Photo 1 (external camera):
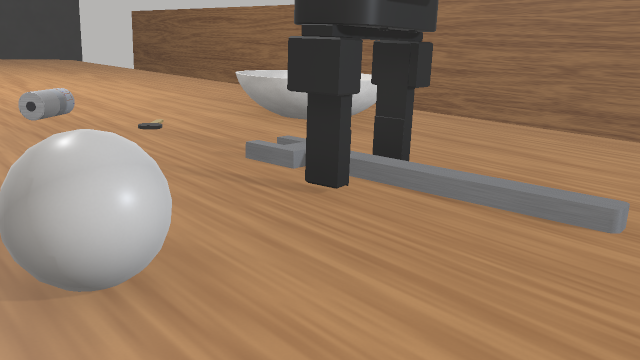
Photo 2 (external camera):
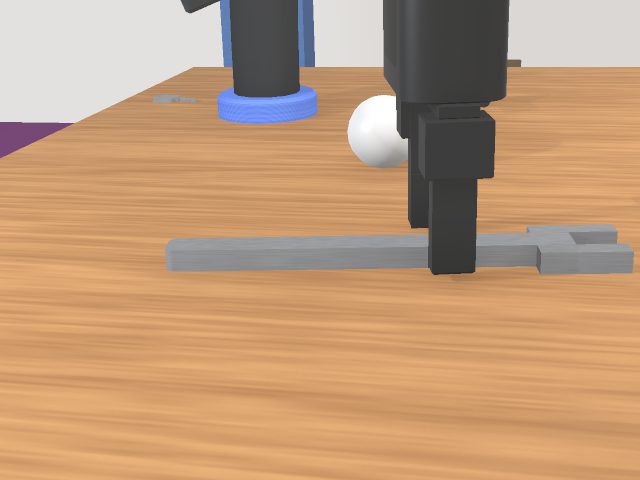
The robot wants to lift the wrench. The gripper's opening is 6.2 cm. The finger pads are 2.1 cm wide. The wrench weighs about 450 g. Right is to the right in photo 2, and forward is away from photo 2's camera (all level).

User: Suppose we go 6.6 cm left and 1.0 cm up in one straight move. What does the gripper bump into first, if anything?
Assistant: Nothing
